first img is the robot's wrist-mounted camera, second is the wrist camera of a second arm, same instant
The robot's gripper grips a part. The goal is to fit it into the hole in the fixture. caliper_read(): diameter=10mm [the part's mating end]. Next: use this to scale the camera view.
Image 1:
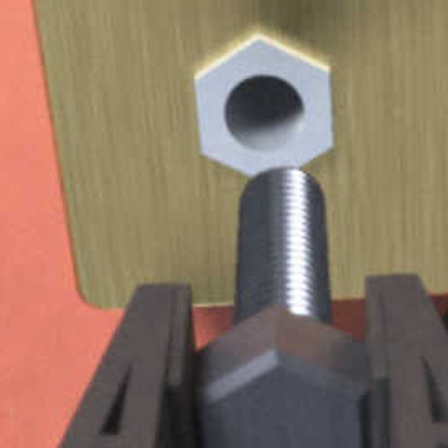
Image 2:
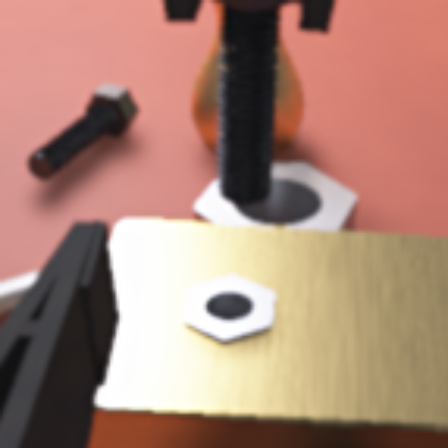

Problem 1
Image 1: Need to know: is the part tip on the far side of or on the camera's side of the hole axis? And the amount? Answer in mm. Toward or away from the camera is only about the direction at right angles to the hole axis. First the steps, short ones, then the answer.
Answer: Image 1: tip at (282, 204), hole at (264, 113)
Image 2: tip at (244, 192), hole at (229, 305)
Let g be the gap along the axis, d the offset away from image 1's camera, and s the offset to the right in image 1
s ≈ 2.9 mm
In image 1 it looks 9.7 mm out along the axis: 0.36 g + 0.93 d - 0.02 s = 9.7
In image 2 it looks 20.0 mm out along the axis: 0.79 g - 0.6 d - 0.14 s = 20.0
Solving: g = 26.1 mm, d = 0.4 mm
Answer: 0.4 mm to the far side
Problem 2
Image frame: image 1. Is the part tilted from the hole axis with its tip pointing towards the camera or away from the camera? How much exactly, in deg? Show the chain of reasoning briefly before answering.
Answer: Tip at (282, 204)
30 mm back along its center line: (282, 341)
If it were straight, that would be at (274, 335)
The difference has a component of 5.0 px away from the camera
At about 9.09 px/mm, that's 5.0 / 9.09 = 0.6 mm
Its tail end leans asin(0.6 / 30) = 1° that way, so its tip points towards the camera
Answer: 1 degree towards
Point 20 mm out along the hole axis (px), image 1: (258, 178)
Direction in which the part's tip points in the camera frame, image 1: [0.00, -0.56, 0.83]
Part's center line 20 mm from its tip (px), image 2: (248, 92)
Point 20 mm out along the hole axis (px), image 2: (228, 218)
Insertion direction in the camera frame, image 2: [-0.03, 0.78, 0.63]
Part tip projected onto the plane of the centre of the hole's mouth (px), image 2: (243, 308)
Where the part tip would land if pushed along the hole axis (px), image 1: (287, 117)
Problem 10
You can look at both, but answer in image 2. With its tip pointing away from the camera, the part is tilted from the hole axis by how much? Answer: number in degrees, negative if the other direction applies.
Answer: 1
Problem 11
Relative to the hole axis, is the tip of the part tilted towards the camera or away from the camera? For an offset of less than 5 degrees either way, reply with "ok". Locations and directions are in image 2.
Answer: ok
